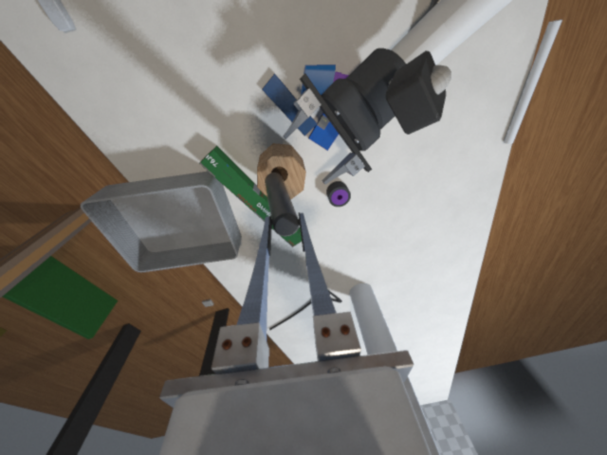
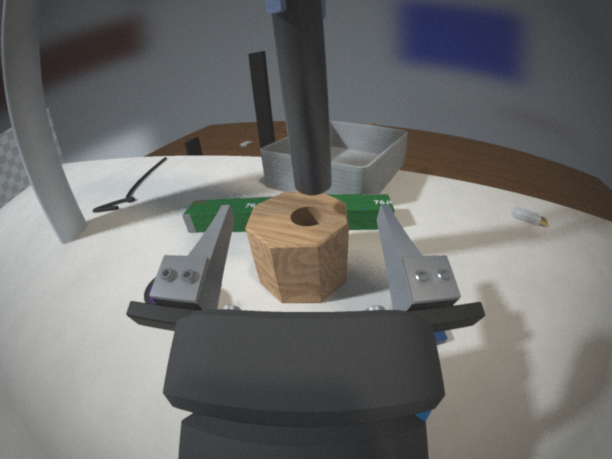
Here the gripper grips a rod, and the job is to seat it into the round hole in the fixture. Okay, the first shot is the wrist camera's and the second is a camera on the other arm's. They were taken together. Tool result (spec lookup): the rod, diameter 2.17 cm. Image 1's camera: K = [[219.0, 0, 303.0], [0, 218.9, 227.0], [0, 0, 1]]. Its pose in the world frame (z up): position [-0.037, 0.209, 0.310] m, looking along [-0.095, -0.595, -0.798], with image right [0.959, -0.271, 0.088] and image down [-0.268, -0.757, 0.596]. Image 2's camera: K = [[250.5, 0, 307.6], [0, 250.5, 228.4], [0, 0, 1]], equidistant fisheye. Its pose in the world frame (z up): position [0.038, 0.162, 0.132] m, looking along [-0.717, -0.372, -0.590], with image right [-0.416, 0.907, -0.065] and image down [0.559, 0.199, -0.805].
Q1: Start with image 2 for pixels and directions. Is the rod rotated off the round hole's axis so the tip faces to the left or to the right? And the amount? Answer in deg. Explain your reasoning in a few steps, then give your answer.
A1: Tip at (313, 186)
50 mm back along its center line: (305, 103)
If it were straight, that would be at (307, 100)
The difference has a component of 2.2 px to the left
At about 2.03 px/mm, that's 2.2 / 2.03 = 1.1 mm
Its back end leans asin(1.1 / 50) = 1° that way, so its tip points to the right
=> right, 1°

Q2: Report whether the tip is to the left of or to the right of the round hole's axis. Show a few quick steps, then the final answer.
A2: Tip at (313, 186), round hole at (308, 215)
Gap along the axis ≈ 16.8 mm
Pushed straight in, it lands at (314, 210)
Its miss has a component of 6.8 px to the right
Scale that way ≈ 1.64 px/mm
Offset = 6.8 / 1.64 = 4.1 mm
=> right

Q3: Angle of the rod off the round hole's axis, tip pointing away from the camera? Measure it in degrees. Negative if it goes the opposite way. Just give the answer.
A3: +8

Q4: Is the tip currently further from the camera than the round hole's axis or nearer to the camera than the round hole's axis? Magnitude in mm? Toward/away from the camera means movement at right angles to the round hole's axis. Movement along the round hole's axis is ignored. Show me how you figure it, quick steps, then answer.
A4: Image 2: tip at (313, 186), round hole at (308, 215)
Image 1: tip at (273, 180), round hole at (279, 174)
Let g be the gap along the axis, d the offset away from image 2's camera, and s the offset to the right in image 2
s ≈ 4.2 mm
In image 2 it looks 16.9 mm out along the axis: 0.84 g + 0.55 d - 0.01 s = 16.9
In image 1 it looks -6.6 mm across the axis (right is positive): -0.7 d - 0.72 s = -6.6
Solving: g = 16.8 mm, d = 5.1 mm
=> further, 5.1 mm
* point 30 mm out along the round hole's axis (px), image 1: (279, 185)
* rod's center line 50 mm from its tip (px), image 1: (278, 198)
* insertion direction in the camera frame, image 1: [-0.09, -0.60, 0.80]
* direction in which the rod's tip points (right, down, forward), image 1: [-0.21, -0.52, 0.83]
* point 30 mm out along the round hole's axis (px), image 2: (304, 169)
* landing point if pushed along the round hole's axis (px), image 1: (274, 175)

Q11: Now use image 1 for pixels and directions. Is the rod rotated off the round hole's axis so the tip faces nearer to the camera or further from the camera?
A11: further

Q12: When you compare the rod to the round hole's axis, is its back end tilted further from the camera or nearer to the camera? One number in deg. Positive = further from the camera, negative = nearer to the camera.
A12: -5
